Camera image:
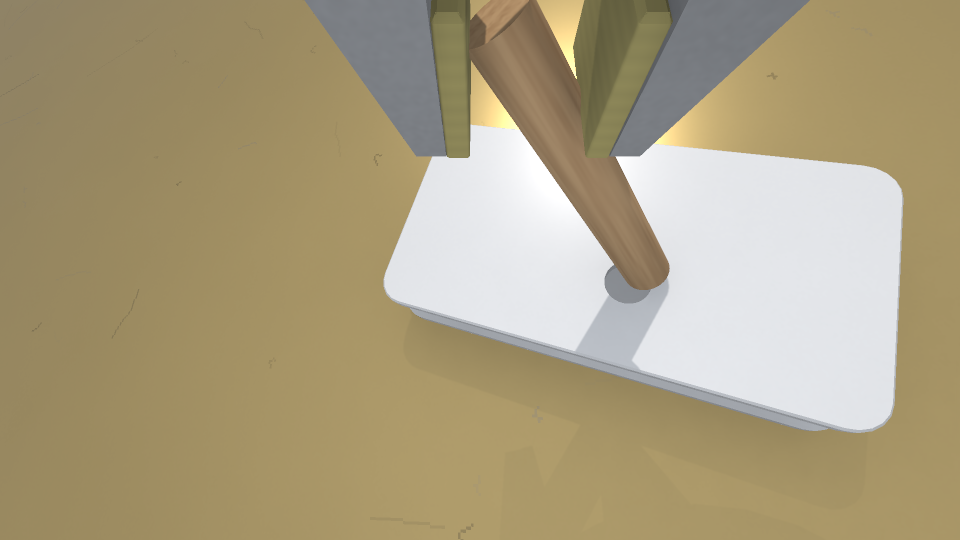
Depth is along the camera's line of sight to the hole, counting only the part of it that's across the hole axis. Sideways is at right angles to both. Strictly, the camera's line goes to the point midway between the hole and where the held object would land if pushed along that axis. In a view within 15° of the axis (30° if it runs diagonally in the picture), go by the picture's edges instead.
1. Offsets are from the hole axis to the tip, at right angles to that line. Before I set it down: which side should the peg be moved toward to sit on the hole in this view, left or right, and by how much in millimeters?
Left, 2.4 millimeters
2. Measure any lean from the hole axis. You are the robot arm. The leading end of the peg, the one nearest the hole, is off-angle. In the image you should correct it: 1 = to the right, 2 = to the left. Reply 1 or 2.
2
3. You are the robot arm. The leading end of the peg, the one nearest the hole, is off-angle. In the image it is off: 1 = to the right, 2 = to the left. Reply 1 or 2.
1
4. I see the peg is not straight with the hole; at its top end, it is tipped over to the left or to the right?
It is tipped to the left.
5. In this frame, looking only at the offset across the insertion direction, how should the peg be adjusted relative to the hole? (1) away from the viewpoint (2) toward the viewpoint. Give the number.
2
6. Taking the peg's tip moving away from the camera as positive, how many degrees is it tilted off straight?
-3.0°
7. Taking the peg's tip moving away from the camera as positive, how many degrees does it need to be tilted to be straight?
3.0°
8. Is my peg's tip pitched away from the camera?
No.
